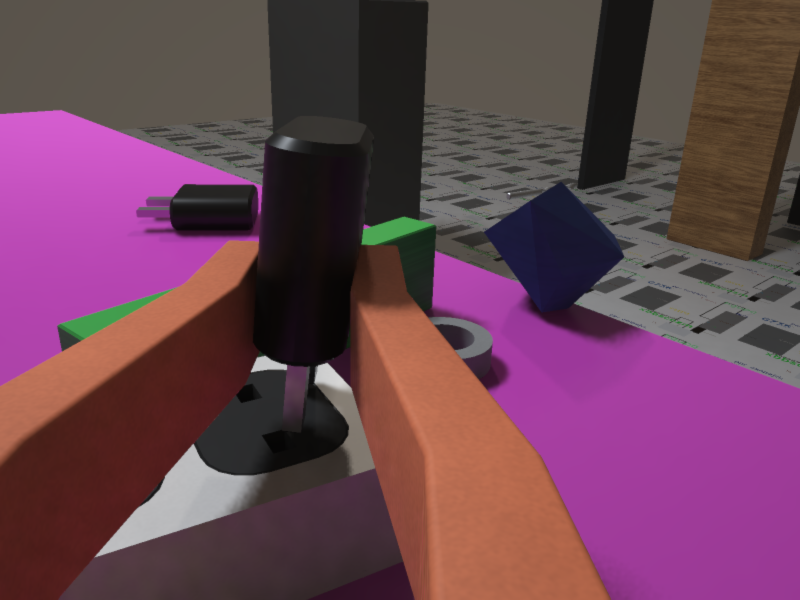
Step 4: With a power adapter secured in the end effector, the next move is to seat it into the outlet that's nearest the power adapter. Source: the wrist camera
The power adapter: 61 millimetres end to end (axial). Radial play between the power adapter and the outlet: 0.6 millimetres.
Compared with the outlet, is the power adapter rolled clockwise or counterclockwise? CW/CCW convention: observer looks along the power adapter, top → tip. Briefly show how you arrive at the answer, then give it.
Across its tip, its midline runs from (292, 399) to (309, 401)
Matched to the outlet, that would run from (292, 401) to (309, 399)
So it's rolled about 30° clockwise
=> Clockwise
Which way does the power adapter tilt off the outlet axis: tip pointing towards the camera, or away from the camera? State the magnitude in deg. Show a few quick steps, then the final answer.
If it were straight, the power adapter would be seen about 59° from end-on
It's seen about 61° from end-on
Its top leans 61 - 59 = 2° away from the camera, so its tip points towards the camera
=> Towards, 2°
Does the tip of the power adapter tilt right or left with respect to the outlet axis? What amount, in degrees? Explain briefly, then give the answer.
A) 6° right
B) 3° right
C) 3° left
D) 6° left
Tip at (300, 400)
50 mm back along its center line: (320, 183)
If it were straight, that would be at (293, 183)
The difference has a component of 27.2 px right
At about 5.03 px/mm, that's 27.2 / 5.03 = 5.4 mm
Its top leans asin(5.4 / 50) = 6° that way, so its tip points left
=> D
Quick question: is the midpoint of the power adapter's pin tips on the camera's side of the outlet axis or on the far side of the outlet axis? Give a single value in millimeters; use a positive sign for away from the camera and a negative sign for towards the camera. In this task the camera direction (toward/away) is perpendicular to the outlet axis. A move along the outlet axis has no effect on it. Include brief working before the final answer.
Tip at (300, 400), outlet at (262, 415)
Gap along the axis ≈ 2.9 mm
Pushed straight in, it lands at (301, 411)
Its miss has a component of 1.5 px away from the camera
Scale that way ≈ 2.38 px/mm
Offset = 1.5 / 2.38 = 0.6 mm
=> 0.6
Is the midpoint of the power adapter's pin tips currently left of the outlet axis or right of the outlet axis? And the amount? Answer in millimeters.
Right, 8.8 mm
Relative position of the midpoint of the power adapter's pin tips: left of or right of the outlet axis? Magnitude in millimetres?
Right, 8.8 mm
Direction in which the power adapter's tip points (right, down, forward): [-0.13, 0.93, 0.35]
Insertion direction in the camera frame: [-0.03, 0.92, 0.39]
